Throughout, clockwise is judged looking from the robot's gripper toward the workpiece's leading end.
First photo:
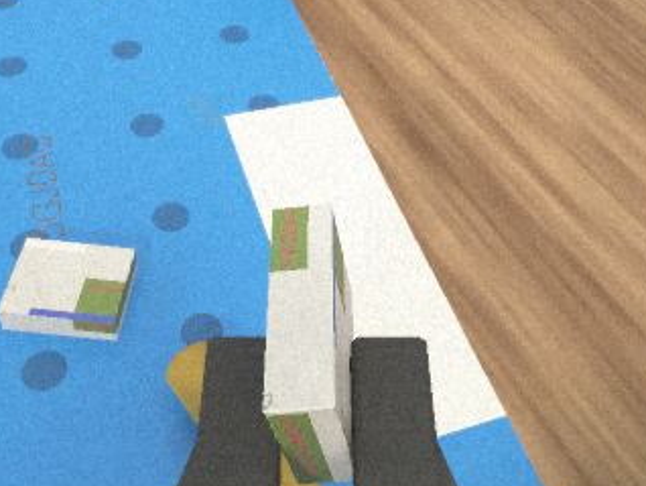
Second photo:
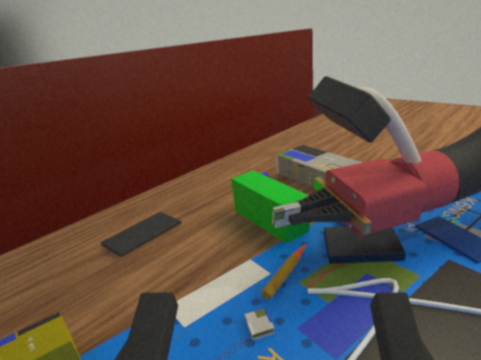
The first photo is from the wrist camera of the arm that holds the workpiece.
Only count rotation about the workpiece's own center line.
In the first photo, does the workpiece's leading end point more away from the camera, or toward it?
away

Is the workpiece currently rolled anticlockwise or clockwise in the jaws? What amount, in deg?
anticlockwise, 9.0 degrees

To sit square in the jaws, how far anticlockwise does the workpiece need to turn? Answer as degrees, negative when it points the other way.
-9.0
